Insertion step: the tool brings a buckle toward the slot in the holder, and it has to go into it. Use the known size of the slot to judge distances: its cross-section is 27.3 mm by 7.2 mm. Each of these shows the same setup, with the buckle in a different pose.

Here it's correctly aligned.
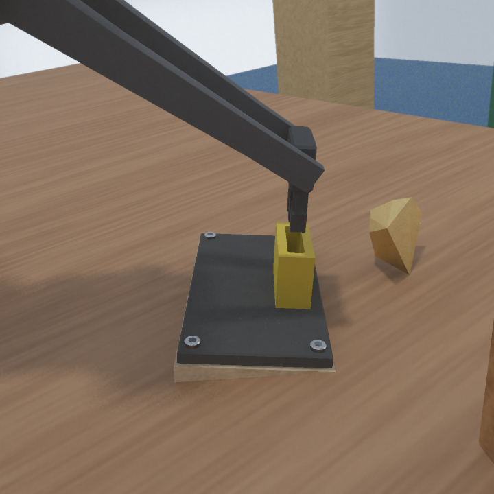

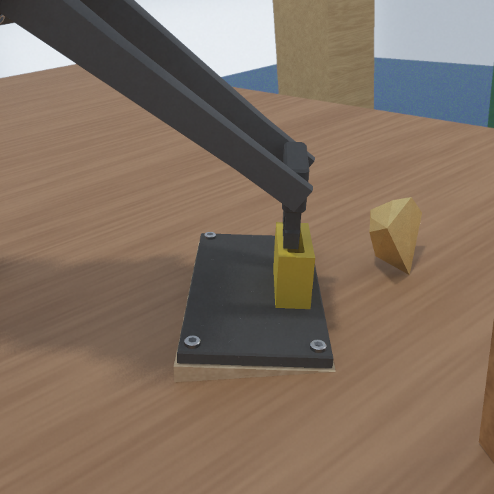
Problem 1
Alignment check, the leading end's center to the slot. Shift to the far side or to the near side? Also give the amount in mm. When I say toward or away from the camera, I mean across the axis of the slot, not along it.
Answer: near side, 0.6 mm
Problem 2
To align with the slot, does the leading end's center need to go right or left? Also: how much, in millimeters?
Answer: right, 2.0 mm
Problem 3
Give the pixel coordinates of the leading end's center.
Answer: (290, 234)
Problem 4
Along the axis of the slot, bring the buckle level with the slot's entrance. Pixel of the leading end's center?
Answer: (289, 238)

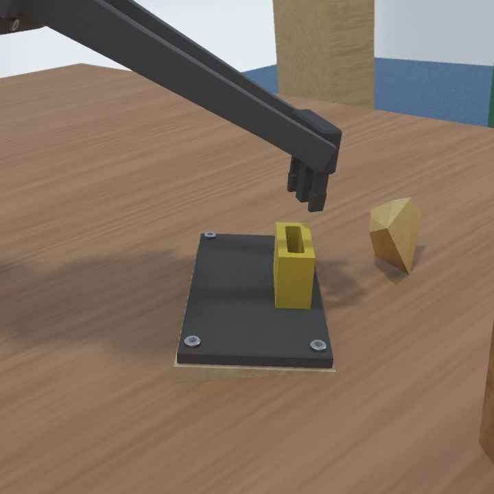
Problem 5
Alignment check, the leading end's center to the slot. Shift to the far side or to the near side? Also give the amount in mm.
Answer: near side, 15.7 mm
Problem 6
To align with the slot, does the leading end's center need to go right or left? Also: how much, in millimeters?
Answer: left, 3.1 mm
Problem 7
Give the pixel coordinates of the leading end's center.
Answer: (304, 200)
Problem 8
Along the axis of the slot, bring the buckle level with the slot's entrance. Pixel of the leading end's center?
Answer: (302, 224)
